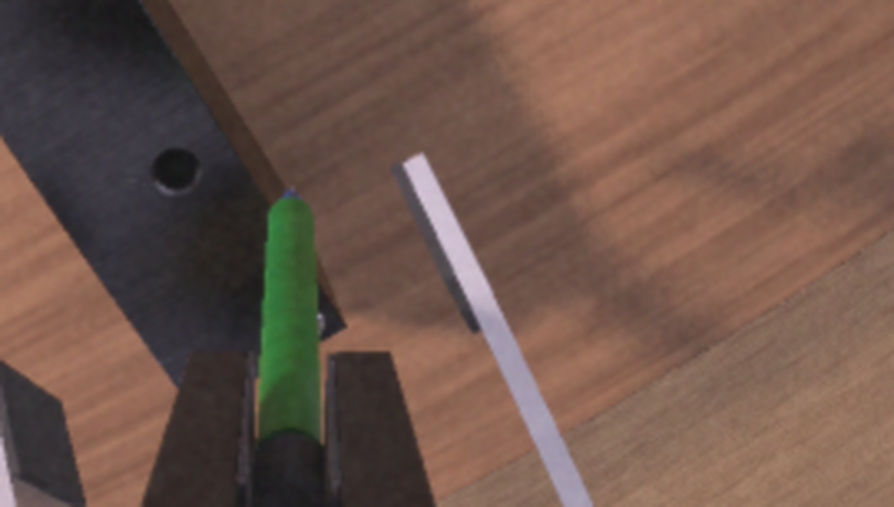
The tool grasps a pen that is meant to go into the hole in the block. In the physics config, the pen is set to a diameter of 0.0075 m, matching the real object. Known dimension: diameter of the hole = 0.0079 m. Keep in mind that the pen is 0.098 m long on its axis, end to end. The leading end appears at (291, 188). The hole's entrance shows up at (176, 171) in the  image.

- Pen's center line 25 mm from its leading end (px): (291, 240)
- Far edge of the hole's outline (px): (181, 190)
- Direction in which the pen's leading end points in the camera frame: [0.07, -0.24, 0.97]
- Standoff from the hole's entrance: 12.8 mm
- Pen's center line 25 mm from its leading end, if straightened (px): (313, 241)
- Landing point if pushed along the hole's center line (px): (281, 165)
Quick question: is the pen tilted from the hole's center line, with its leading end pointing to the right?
Yes
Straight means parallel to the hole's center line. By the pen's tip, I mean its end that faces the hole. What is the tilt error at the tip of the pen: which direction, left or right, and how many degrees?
Right, 8°
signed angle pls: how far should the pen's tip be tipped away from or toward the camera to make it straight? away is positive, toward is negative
-2°
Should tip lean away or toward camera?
toward
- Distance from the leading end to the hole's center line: 19.9 mm
